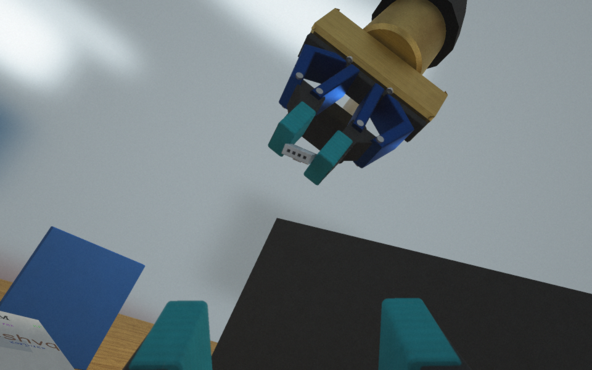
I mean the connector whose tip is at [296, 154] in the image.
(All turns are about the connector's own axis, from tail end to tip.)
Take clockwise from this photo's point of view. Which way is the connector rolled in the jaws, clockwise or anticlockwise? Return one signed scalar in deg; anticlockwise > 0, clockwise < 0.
+15.3
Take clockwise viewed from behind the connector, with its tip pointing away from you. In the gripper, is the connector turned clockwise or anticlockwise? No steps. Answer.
Clockwise
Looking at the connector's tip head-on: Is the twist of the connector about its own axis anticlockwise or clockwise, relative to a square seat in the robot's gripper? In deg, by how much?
15.3° anticlockwise
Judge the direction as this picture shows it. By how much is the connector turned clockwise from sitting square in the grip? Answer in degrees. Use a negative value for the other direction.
-15.3
